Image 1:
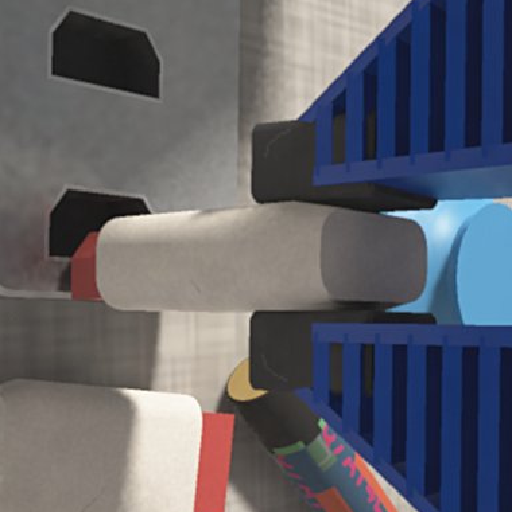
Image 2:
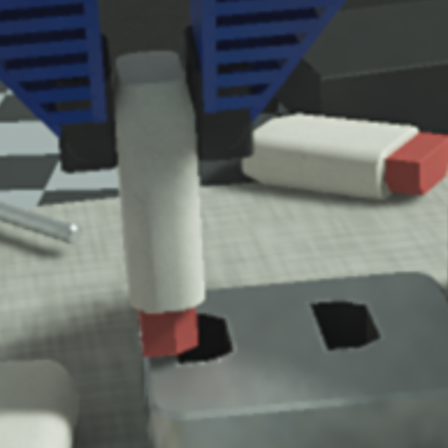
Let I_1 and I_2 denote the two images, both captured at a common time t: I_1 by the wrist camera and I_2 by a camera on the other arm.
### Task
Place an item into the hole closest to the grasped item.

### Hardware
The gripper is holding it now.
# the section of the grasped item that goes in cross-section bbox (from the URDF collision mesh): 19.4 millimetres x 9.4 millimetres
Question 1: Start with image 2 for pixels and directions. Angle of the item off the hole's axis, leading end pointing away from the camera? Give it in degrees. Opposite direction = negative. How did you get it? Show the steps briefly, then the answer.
Leading end at (167, 332)
30 mm back along its center line: (156, 166)
If it were straight, that would be at (155, 167)
The difference has a component of 1.5 px further from the camera
At about 2.05 px/mm, that's 1.5 / 2.05 = 0.7 mm
Its tail end leans asin(0.7 / 30) = 1° that way, so its leading end points nearer to the camera
Answer: -1
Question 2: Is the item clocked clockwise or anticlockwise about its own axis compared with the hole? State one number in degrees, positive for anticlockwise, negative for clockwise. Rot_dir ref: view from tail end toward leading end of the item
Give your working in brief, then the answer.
Across its leading end, its midline runs from (140, 334) to (194, 330)
Matched to the hole, that would run from (140, 334) to (194, 330)
So it's rolled about 0°
Answer: 0
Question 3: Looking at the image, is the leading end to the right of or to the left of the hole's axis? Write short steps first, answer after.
Leading end at (167, 332), hole at (201, 337)
Gap along the axis ≈ 2.4 mm
Pushed straight in, it lands at (168, 345)
Its miss has a component of 34.2 px to the left
Scale that way ≈ 5.75 px/mm
Offset = 34.2 / 5.75 = 5.9 mm
Answer: Left
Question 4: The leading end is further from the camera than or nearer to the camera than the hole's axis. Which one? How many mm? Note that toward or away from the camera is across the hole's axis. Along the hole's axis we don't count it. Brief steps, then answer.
Image 2: leading end at (167, 332), hole at (201, 337)
Image 1: leading end at (126, 268), hole at (105, 226)
Let g be the gap along the axis, d the offset away from image 2's camera, and s the offset to the right in image 2
s ≈ -6.0 mm
In image 2 it looks 1.2 mm out along the axis: 0.9 g + 0.43 d + 0.01 s = 1.2
In image 1 it looks 2.4 mm out along the axis: 0.62 g - 0.77 d + 0.15 s = 2.4
Solving: g = 2.5 mm, d = -2.3 mm
Answer: Nearer, 2.3 mm
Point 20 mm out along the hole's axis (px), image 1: (199, 219)
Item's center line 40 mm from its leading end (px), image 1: (334, 259)
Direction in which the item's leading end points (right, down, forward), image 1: [-0.74, -0.01, 0.67]
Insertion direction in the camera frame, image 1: [-0.76, -0.01, 0.65]
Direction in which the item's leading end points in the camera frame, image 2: [0.08, 0.89, 0.44]
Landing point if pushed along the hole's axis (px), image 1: (115, 268)
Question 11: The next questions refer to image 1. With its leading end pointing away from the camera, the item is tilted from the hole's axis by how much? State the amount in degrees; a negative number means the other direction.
1
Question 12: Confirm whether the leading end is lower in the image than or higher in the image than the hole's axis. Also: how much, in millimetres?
Lower, 6.2 mm
